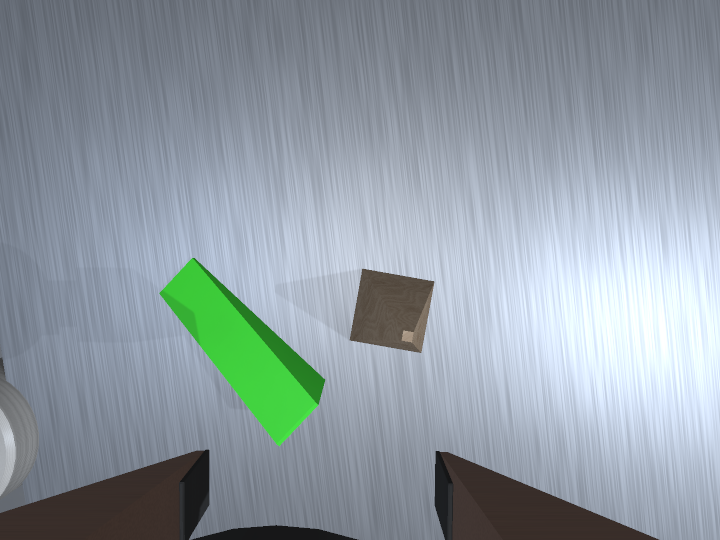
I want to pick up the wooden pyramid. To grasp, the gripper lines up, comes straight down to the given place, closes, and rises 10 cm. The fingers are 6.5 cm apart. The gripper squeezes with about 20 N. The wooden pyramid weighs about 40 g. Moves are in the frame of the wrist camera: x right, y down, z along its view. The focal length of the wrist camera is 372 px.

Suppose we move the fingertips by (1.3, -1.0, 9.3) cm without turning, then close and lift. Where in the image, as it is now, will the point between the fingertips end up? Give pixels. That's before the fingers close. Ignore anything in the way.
(363, 361)

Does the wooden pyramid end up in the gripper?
No
